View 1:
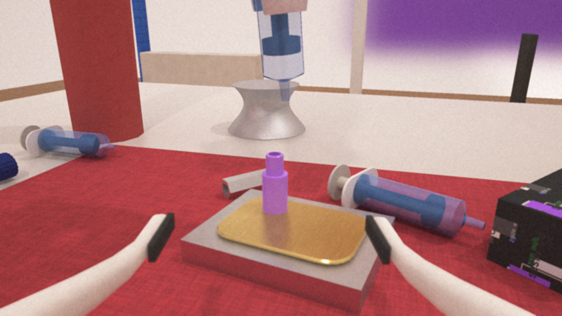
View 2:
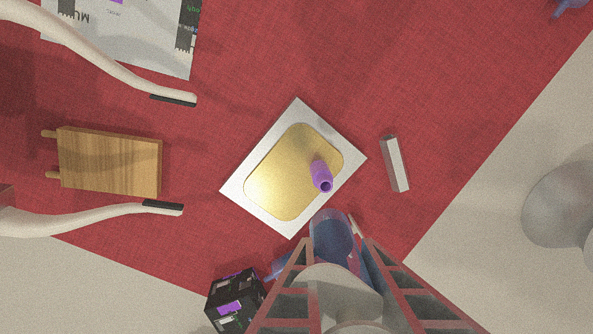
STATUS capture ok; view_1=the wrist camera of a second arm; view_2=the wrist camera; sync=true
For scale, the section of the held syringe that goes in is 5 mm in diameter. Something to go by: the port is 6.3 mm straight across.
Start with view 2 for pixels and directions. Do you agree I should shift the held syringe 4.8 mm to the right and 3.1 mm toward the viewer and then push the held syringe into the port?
Not yet. Tilt the held syringe's tail end 2° to the right and 7° away from the viewer, pivoting on its leading end. Then make that move, and guide it straight in.
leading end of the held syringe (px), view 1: (285, 100)
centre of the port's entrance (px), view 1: (274, 153)
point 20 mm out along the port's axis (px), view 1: (274, 113)
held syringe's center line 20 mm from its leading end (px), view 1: (282, 56)
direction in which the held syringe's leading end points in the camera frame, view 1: [0.08, 0.91, 0.42]
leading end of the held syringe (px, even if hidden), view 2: (327, 216)
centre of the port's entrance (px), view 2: (325, 186)
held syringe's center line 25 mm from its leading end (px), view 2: (332, 240)
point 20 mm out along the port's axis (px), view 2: (331, 201)
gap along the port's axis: 26.7 mm
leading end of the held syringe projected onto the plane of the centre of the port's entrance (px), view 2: (319, 193)
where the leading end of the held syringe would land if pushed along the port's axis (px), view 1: (285, 155)
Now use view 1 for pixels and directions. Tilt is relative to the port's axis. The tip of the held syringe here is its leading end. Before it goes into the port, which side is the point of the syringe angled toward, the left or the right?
It's angled toward the right.
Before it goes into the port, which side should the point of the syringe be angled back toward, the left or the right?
It should be angled back toward the left.
